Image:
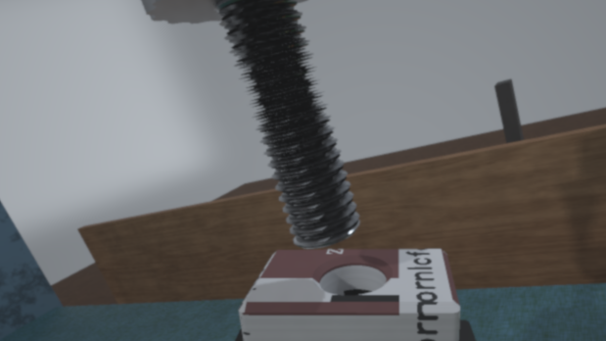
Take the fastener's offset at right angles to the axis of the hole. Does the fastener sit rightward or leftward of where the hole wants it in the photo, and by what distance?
Leftward, 7 mm
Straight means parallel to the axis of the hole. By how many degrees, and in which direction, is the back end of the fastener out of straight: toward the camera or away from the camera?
2°, away from the camera
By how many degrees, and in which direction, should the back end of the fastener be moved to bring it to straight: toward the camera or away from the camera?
2°, toward the camera
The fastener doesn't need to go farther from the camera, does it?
Yes, it does.
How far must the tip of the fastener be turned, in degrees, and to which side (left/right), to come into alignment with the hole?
12 degrees, left
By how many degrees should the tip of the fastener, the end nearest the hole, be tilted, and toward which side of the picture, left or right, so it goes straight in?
12° to the left
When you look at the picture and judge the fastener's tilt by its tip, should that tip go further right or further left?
The tip should go further left.
